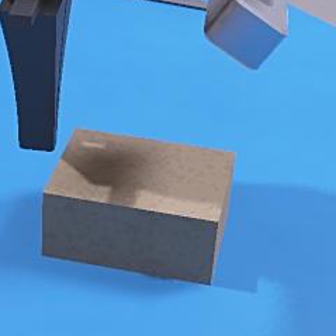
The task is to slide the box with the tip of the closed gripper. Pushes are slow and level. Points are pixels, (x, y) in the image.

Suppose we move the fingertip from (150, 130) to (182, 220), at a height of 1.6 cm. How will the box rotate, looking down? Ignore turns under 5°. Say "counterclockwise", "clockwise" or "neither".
clockwise
